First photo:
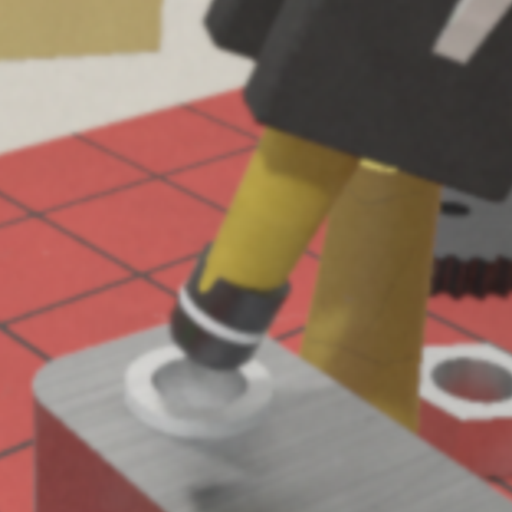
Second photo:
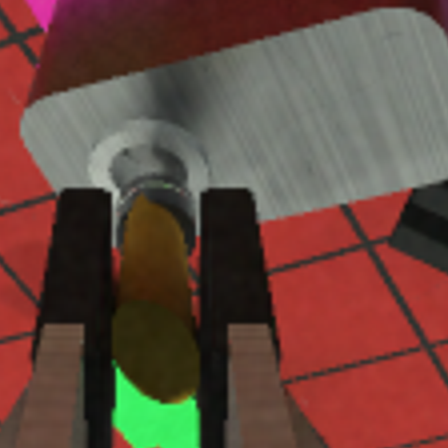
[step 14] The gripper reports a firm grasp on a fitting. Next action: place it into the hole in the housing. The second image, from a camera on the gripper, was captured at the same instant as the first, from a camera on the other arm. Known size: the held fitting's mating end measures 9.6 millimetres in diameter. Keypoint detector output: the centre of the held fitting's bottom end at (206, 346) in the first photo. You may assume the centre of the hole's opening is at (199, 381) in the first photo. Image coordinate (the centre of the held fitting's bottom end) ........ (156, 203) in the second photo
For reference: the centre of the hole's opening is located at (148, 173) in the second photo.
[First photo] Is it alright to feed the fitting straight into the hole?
No. Swing the fitting's back end 21° left, pivoting on its tip. Move the fitting 1.5 mm to the far side. Then slide it straight in.
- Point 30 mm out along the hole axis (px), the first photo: (221, 96)
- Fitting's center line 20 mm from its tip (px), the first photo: (298, 175)
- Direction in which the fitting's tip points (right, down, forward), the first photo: [-0.39, 0.71, 0.58]
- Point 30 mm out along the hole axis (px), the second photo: (116, 361)
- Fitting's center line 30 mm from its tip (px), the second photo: (156, 328)
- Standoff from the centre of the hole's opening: 5.0 mm
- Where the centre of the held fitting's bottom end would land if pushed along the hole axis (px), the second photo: (160, 175)
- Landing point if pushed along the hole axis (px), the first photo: (202, 389)
